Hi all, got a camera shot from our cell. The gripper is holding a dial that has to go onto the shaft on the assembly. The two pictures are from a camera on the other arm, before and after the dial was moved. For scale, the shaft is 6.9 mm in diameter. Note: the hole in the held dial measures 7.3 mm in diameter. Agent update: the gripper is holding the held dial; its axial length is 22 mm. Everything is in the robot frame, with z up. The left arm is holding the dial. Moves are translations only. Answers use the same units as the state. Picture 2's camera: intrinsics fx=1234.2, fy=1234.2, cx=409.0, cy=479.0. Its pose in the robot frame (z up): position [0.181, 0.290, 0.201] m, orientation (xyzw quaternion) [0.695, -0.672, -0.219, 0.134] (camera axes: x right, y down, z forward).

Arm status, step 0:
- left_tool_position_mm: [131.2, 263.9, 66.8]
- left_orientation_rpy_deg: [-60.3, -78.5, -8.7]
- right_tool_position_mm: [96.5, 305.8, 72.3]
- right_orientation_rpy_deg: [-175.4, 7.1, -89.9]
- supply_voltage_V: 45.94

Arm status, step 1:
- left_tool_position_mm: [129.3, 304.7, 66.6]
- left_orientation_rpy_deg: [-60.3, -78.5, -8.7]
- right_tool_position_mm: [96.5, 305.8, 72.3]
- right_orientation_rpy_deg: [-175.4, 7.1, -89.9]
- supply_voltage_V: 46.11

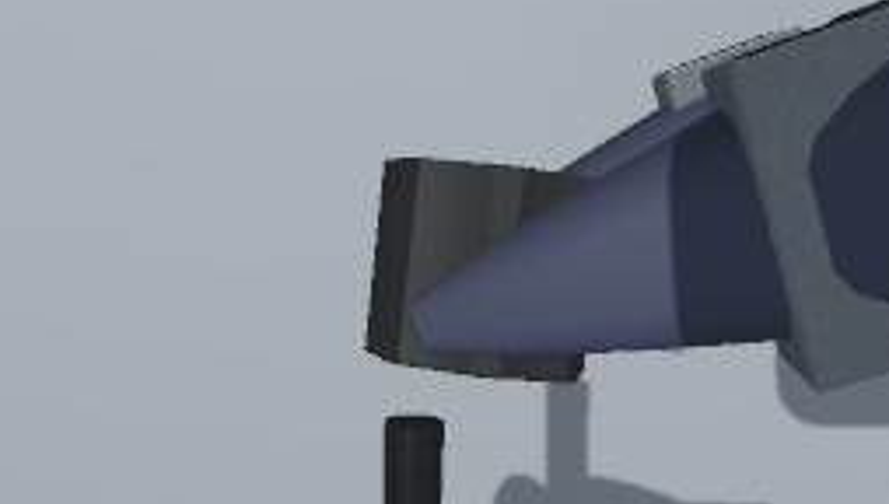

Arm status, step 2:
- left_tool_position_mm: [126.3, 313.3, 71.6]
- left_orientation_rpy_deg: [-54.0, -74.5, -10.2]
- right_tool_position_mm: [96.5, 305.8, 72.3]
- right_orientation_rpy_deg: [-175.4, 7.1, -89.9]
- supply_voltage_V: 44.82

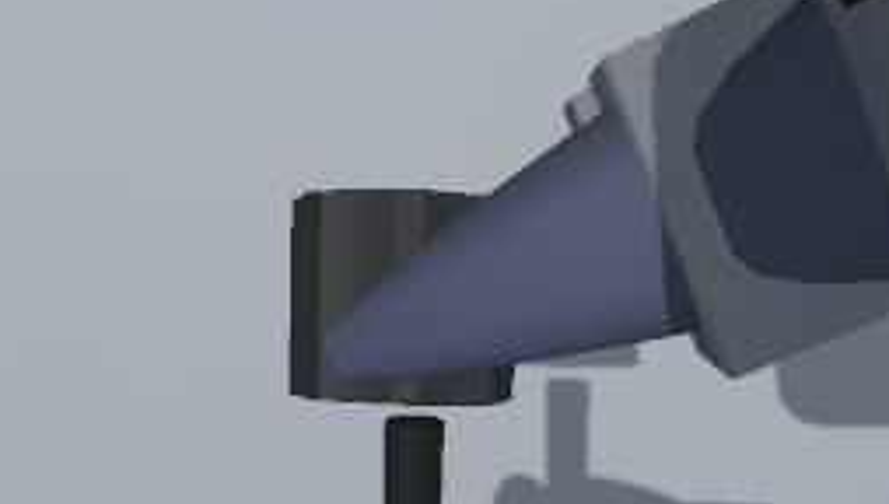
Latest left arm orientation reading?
[-54.0, -74.5, -10.2]
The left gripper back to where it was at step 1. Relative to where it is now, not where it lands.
[3.0, -8.6, -5.0]
